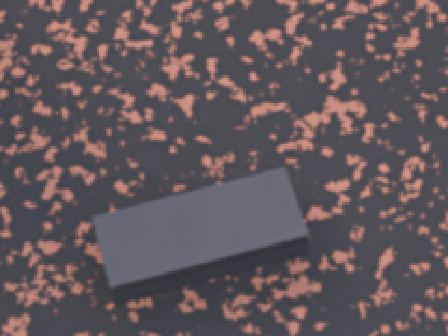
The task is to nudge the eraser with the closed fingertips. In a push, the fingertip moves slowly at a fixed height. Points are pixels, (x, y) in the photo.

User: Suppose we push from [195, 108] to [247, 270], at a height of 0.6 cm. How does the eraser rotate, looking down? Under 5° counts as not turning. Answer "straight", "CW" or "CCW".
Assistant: CW

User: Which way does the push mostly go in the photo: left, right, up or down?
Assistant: down
